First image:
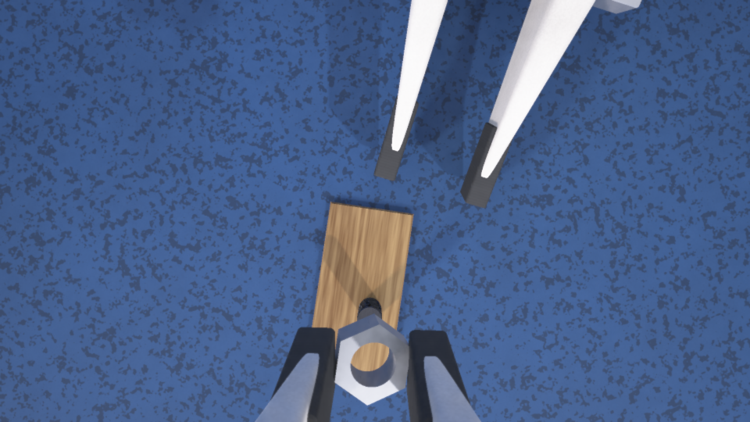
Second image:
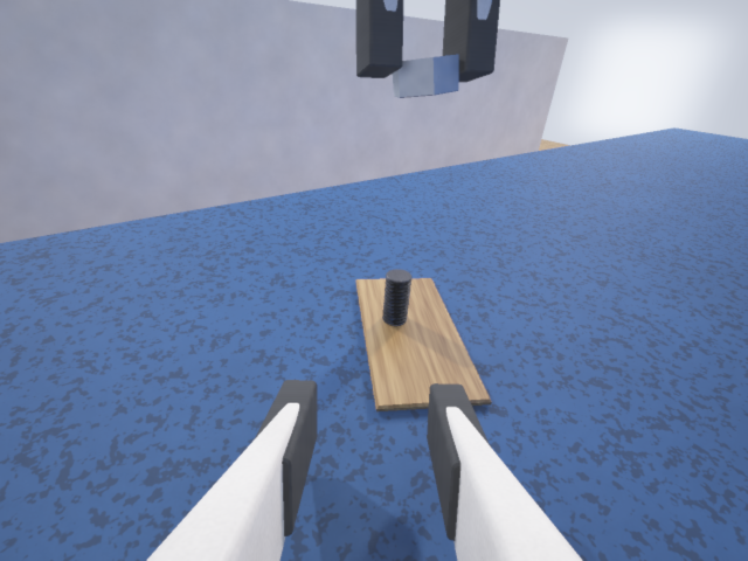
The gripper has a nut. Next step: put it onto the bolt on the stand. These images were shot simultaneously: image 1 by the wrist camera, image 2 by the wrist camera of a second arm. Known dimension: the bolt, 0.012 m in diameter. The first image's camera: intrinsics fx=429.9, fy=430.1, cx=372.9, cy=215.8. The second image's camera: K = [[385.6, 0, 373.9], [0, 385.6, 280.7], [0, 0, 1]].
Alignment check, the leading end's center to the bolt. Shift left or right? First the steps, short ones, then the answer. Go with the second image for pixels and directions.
Leading end at [425, 93], bolt at [399, 275]
Gap along the axis ≈ 73.9 mm
Pushed straight on, it lands at [403, 283]
Its miss has a component of 5.5 px right
Scale that way ≈ 2.29 px/mm
Offset = 5.5 / 2.29 = 2.4 mm
Answer: left

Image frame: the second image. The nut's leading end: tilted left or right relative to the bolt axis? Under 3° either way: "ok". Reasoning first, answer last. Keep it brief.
Leading end at [425, 93]
10 mm back along its center line: [424, 59]
If it were straight, that would be at [429, 59]
The difference has a component of 5.2 px left
At about 3.15 px/mm, that's 5.2 / 3.15 = 1.7 mm
Its tail end leans asin(1.7 / 10) = 10° that way, so its leading end points right
Answer: right

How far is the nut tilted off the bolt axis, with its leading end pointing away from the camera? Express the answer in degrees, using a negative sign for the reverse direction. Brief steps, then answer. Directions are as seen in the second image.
If it were straight, the nut would be seen about 85° from end-on
It's seen about 86° from end-on
Its tail end leans 86 - 85 = 1° farther from the camera, so its leading end points closer to the camera
Answer: -1

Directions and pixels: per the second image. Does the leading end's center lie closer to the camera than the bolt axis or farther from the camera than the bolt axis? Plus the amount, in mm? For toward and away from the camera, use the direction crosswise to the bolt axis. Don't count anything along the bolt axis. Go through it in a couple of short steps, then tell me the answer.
The second image: leading end at [425, 93], bolt at [399, 275]
The first image: leading end at [368, 350], bolt at [369, 319]
Let g be the gap along the axis, d the offset away from the second image's camera, and s the offset to the right in the second image
s ≈ 2.4 mm
In the second image it looks 60.6 mm out along the axis: 0.87 g + 0.5 d = 60.6
In the first image it looks 8.9 mm out along the axis: 0.22 g + 0.92 d - 0.32 s = 8.9
Solving: g = 73.8 mm, d = -7.1 mm
Answer: 7.1 mm closer
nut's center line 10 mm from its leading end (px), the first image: [373, 364]
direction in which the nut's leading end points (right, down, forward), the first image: [-0.14, -0.07, 0.99]
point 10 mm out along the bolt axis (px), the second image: [401, 255]
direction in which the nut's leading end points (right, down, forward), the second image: [0.10, 0.87, 0.48]
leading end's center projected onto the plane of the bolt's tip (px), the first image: [370, 302]
